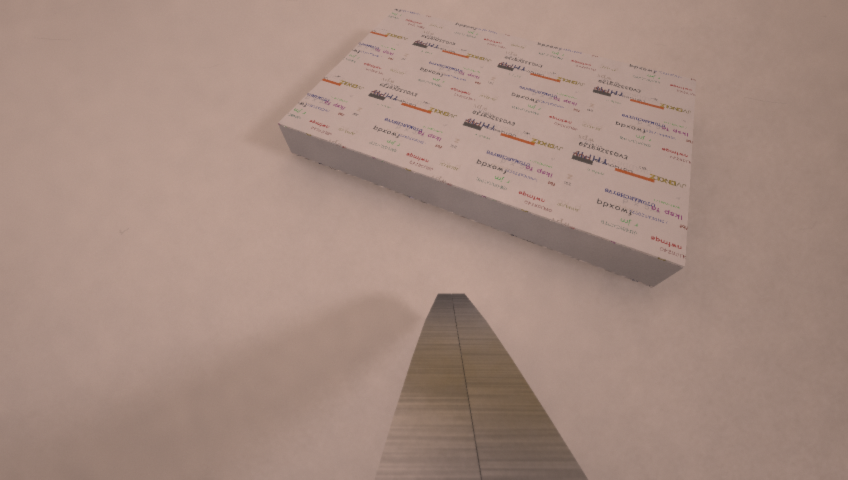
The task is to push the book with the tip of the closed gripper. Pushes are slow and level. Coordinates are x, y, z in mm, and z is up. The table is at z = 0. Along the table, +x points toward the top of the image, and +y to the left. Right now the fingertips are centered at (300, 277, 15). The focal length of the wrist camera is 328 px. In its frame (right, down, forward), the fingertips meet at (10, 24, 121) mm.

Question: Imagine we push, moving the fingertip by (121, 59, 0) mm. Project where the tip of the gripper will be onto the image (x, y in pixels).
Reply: (334, 95)

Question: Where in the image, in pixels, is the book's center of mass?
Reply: (494, 116)

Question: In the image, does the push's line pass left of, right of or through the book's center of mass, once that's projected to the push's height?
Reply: Left of it

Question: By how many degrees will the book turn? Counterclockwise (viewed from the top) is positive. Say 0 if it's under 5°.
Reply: -19

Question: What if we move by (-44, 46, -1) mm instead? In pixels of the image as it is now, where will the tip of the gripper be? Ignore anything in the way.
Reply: (304, 446)
